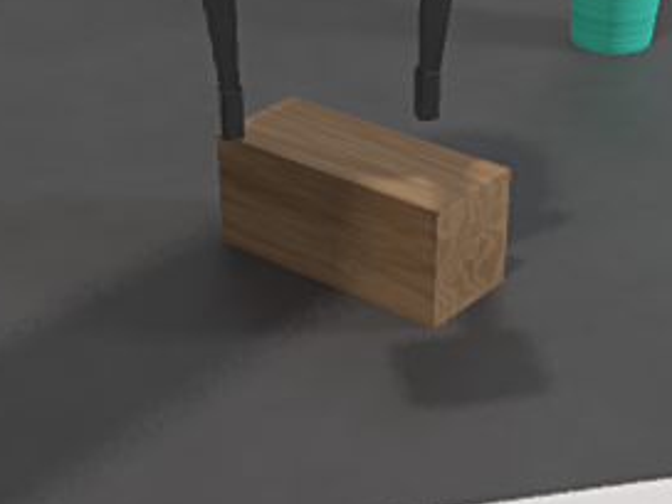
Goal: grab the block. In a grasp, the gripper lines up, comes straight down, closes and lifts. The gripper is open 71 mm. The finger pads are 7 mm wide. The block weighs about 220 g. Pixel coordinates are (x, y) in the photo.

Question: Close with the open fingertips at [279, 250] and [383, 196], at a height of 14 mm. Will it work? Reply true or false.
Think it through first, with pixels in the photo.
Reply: Way in: clear.
The fingers overlap it by 42 mm from their tips.
Width at the pads: 51 mm
Once gripped, the pads press on it head-on.
Weight: about 220 g
Center of mass: [359, 206], 16 mm horizontally from the middle of where it's gripped
The pads can hold that.
Answer: true
